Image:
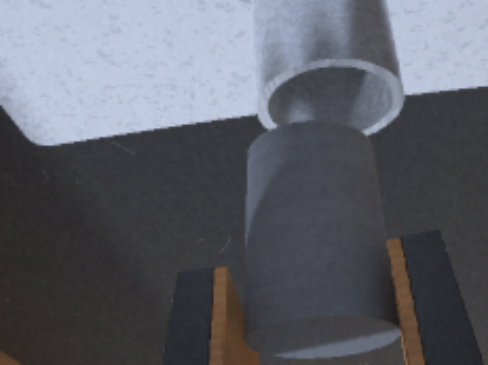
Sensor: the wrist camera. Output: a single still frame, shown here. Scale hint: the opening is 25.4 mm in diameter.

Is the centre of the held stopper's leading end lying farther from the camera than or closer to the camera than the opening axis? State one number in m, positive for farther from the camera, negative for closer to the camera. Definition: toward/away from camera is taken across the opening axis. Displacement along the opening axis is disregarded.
-0.0052
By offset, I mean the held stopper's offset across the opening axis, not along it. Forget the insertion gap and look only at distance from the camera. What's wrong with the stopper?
Too close to the camera.
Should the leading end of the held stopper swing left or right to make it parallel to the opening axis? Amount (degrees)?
Left, 1.5°
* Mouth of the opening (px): (330, 104)
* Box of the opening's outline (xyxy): [268, 66, 393, 138]
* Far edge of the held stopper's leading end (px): (314, 181)
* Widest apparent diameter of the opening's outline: 126 px
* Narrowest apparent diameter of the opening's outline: 72 px
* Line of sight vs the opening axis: 55.4°
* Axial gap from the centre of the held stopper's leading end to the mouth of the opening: 0.0140 m
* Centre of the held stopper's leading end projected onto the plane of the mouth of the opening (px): (304, 92)
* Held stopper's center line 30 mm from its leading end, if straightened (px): (324, 306)
